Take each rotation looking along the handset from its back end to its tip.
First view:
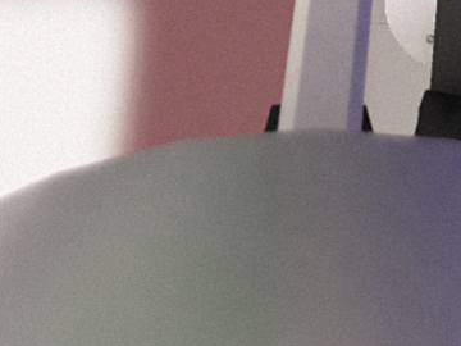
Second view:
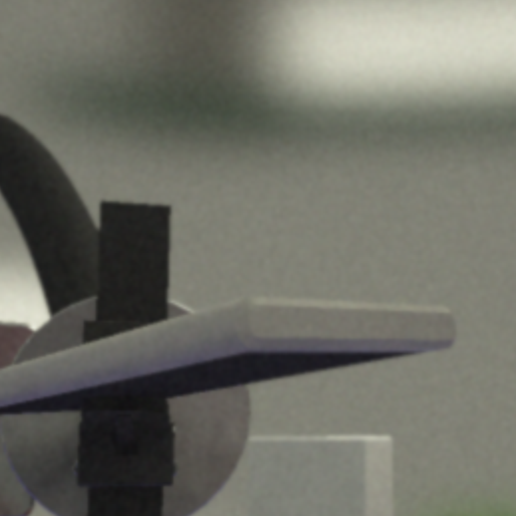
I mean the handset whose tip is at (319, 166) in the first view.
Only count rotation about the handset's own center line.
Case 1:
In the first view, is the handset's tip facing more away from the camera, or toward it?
away
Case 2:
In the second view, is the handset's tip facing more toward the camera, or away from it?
toward
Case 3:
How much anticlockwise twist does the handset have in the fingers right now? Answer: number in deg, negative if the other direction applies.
-7
